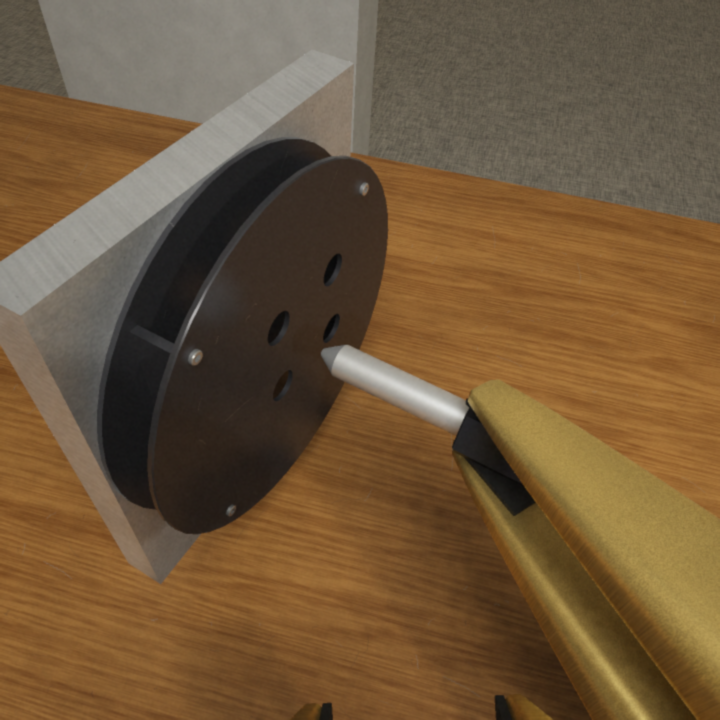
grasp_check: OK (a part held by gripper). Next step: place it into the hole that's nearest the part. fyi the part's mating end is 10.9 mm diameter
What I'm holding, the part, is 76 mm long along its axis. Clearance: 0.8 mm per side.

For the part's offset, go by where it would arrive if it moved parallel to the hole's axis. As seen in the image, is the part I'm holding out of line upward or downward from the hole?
downward
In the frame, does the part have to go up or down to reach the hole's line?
It has to go up in the frame.
